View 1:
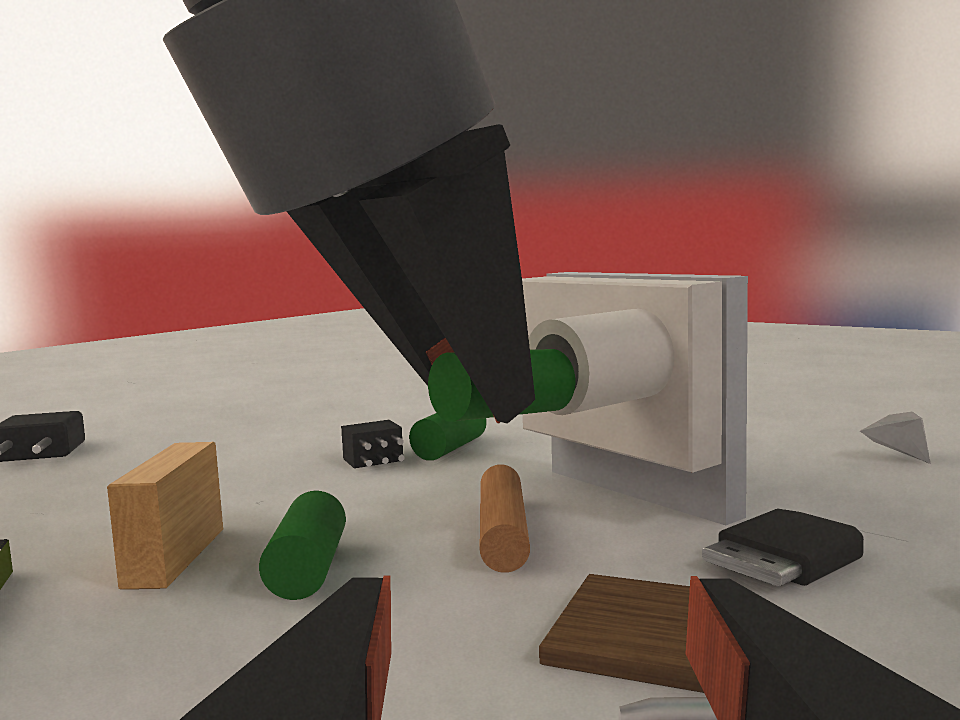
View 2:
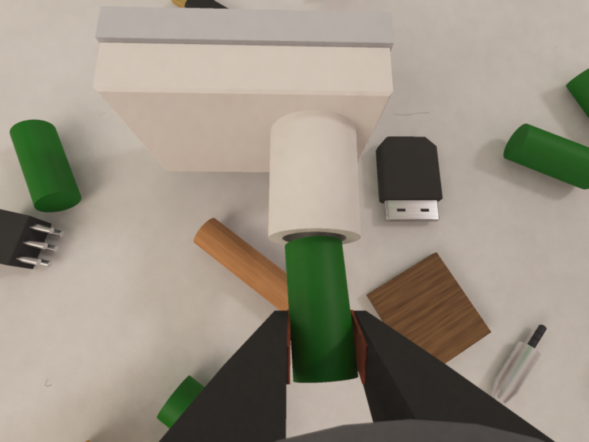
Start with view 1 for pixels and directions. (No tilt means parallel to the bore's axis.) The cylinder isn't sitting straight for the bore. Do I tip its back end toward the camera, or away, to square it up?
Away
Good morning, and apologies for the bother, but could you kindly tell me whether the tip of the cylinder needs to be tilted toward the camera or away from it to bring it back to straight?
Toward
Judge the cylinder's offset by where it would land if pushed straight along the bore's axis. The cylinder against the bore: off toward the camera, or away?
away
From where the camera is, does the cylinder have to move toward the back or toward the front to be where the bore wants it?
front
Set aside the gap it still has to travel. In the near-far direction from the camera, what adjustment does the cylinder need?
Move it nearer the camera.
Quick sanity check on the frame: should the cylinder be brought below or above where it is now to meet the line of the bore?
Above
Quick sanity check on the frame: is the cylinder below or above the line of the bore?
Below
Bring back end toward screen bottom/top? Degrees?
Toward screen bottom, 4.5°
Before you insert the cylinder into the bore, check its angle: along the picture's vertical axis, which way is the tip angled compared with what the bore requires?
Down
